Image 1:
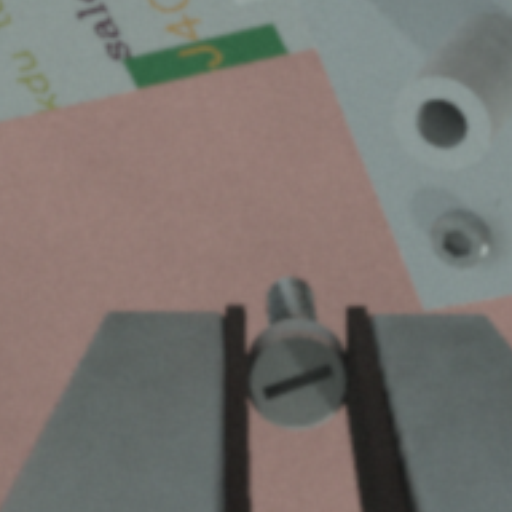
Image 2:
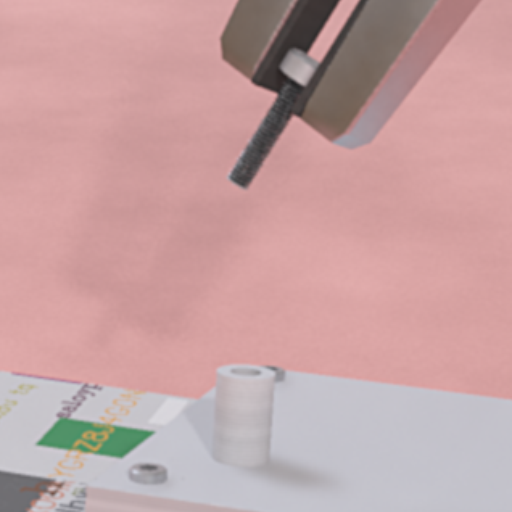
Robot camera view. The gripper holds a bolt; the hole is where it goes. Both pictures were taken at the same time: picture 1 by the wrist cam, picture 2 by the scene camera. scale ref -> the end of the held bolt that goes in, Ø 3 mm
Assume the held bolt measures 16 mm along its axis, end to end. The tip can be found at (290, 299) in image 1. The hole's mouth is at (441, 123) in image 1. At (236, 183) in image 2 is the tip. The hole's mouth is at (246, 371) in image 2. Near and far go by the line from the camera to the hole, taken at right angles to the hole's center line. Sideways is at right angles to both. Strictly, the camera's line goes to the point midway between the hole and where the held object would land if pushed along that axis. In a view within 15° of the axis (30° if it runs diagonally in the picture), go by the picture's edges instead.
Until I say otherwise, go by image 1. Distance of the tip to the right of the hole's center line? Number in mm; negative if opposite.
-0.8

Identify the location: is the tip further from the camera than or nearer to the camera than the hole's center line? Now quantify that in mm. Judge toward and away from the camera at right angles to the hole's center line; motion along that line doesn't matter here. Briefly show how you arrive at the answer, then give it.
Image 1: tip at (290, 299), hole at (441, 123)
Image 2: tip at (236, 183), hole at (246, 371)
Let g be the gap along the axis, d the offset away from image 1's camera, and s the offset to the right in image 1
s ≈ -0.8 mm
In image 1 it looks 13.8 mm out along the axis: 0.54 g + 0.84 d = 13.8
In image 2 it looks 21.4 mm out along the axis: 0.97 g - 0.08 d - 0.23 s = 21.4
Solving: g = 22.1 mm, d = 2.2 mm
Answer: further, 2.2 mm

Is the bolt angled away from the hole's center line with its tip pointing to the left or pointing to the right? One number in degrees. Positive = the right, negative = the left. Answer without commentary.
-11

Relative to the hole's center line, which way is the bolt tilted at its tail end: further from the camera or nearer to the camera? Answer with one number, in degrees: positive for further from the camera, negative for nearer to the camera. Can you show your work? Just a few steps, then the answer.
Tip at (290, 299)
10 mm back along its center line: (294, 347)
If it were straight, that would be at (224, 384)
The difference has a component of 58.7 px nearer to the camera
At about 13.59 px/mm, that's 58.7 / 13.59 = 4.3 mm
Its tail end leans asin(4.3 / 10) = 25° that way, so its tip points further from the camera
Answer: -25

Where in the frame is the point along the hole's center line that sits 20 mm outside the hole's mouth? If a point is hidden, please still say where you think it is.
(331, 266)

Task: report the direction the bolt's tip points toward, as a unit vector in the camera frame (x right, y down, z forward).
[0.00, -0.27, 0.96]

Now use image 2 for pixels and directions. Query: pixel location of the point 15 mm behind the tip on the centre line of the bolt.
(306, 71)

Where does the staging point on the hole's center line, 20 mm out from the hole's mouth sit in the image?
(256, 203)

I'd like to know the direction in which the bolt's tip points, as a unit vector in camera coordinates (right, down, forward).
[-0.52, 0.80, 0.32]

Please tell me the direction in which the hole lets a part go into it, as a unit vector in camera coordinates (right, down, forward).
[-0.05, 0.95, 0.31]

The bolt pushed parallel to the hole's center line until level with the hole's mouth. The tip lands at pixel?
(225, 370)

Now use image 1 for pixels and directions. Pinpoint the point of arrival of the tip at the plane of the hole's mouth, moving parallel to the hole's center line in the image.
(414, 139)
